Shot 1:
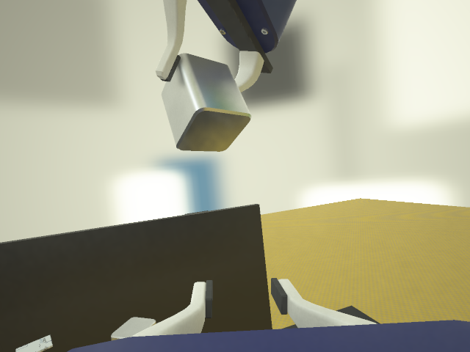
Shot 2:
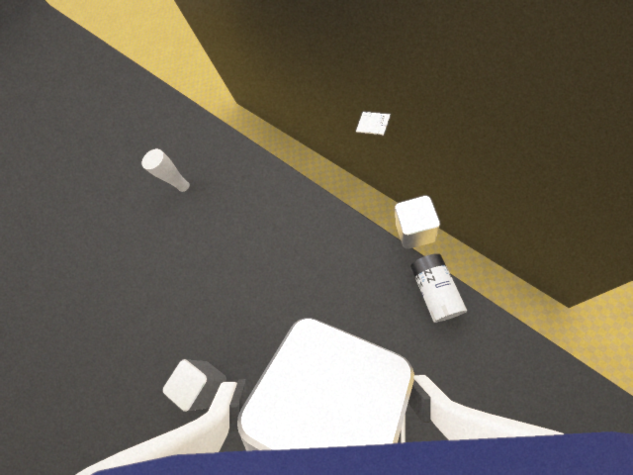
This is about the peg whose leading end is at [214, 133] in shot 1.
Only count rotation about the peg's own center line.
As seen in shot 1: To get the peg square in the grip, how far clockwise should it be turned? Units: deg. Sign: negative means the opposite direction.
29

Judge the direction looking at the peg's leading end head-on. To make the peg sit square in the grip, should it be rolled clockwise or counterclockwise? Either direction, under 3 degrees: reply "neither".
clockwise

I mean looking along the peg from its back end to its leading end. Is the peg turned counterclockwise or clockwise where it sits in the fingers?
clockwise
